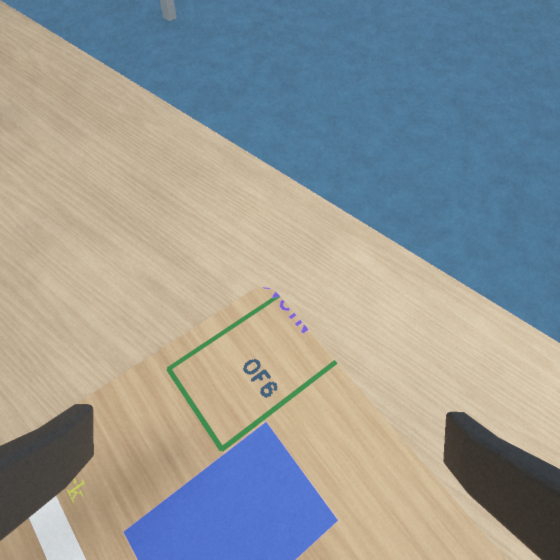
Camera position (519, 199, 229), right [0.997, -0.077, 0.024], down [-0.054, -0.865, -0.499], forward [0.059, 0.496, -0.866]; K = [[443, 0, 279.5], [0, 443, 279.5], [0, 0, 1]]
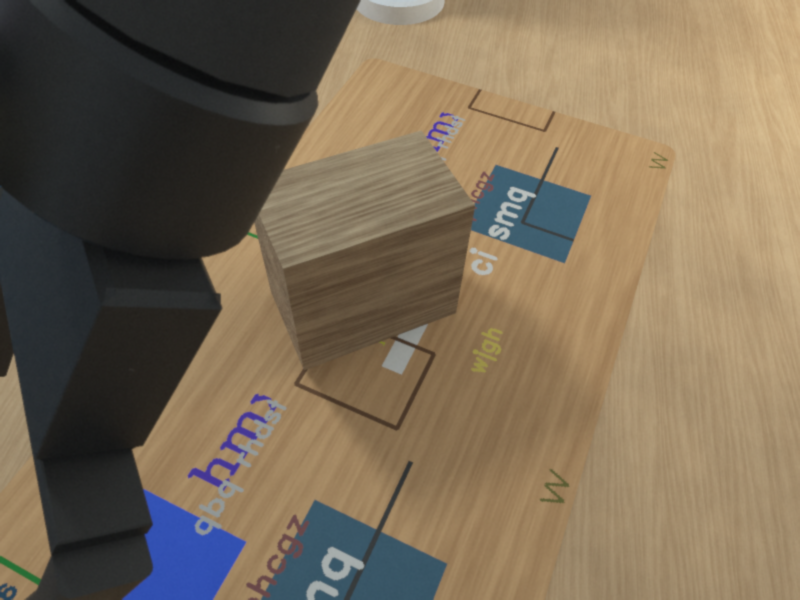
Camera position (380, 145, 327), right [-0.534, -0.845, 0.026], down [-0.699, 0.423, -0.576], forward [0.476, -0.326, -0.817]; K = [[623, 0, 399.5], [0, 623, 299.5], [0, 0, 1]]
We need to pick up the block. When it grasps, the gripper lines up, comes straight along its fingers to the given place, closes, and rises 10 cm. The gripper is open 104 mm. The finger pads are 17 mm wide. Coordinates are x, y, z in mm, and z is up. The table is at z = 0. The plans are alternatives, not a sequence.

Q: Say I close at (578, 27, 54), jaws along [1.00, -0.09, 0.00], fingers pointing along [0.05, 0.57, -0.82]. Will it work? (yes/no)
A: yes

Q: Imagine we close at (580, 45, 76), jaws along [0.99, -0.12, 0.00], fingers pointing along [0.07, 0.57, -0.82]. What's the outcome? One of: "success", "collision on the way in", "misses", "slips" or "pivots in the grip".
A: success

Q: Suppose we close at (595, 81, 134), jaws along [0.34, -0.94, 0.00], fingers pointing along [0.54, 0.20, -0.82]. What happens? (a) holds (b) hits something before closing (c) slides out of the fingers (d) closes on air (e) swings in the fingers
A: d

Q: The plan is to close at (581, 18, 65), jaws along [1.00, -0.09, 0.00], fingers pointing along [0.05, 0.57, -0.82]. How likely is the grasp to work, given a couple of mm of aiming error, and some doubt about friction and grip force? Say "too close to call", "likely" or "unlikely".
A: likely

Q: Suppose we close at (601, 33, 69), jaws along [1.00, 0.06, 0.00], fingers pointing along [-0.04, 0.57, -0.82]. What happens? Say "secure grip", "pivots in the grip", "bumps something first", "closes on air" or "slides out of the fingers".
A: bumps something first

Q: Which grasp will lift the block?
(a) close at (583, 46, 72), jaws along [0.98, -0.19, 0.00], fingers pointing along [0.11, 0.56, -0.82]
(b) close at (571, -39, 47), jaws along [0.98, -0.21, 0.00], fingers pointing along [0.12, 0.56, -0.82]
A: (a)

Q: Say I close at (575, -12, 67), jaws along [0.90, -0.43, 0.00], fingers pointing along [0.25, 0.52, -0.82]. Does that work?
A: No.

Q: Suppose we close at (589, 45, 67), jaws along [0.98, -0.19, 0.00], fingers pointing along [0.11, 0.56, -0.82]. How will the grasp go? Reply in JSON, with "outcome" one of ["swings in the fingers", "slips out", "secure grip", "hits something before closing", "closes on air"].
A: {"outcome": "secure grip"}

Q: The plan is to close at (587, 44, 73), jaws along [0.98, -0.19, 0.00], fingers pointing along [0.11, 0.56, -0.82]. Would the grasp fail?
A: No.
